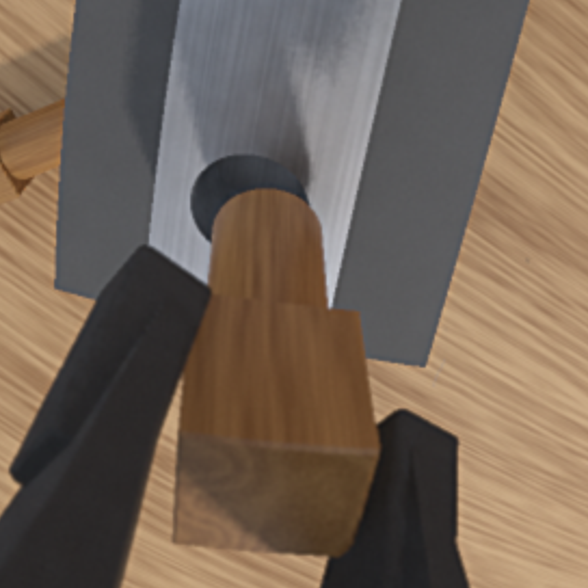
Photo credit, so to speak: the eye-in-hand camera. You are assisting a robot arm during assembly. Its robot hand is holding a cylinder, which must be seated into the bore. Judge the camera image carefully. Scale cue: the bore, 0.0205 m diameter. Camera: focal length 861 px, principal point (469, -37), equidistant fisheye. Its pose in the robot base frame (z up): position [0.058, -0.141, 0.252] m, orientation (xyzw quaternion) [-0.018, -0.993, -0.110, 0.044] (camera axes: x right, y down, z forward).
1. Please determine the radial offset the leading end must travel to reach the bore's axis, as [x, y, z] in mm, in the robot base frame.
[3.9, -0.4, 0.0]
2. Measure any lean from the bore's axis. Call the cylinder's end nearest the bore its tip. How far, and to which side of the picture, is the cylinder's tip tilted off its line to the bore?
7° to the left
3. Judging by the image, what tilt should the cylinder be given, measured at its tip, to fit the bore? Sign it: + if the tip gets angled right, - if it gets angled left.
7°
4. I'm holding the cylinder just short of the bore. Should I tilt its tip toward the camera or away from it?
Away from the camera.
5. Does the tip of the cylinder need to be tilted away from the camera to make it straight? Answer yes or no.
yes
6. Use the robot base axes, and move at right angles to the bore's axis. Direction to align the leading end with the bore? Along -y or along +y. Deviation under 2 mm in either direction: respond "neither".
neither
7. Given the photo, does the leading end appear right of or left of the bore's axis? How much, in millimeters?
Right, 3.8 mm
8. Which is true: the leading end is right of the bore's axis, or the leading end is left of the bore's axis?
Right
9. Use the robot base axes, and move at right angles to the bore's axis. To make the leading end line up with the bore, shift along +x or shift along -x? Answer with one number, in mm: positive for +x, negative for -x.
3.9
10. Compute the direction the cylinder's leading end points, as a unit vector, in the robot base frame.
[0.10, -0.08, -0.99]
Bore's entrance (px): (249, 209)
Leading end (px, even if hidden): (267, 232)
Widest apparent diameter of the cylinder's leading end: 99 px
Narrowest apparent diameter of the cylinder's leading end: 80 px
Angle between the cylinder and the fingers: 11 deg
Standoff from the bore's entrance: 7.1 mm
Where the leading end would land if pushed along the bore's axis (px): (272, 210)
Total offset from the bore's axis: 3.9 mm
